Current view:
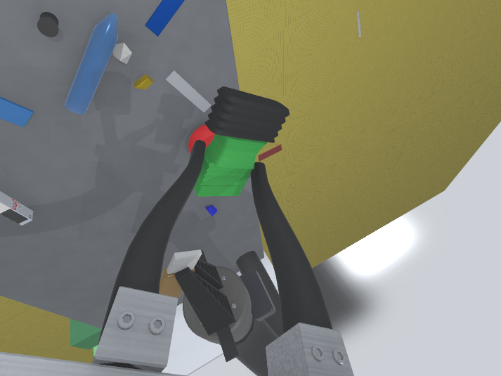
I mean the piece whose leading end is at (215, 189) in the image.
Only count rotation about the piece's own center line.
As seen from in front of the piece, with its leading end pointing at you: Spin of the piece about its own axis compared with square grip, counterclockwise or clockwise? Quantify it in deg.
Clockwise, 25 degrees

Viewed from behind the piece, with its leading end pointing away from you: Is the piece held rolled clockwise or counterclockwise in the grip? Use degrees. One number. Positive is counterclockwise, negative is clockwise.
25

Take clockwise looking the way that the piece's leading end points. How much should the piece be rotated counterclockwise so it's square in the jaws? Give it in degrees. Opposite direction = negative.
-25

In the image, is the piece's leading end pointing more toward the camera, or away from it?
Away

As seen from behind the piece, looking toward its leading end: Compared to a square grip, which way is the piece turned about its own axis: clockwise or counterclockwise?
Counterclockwise
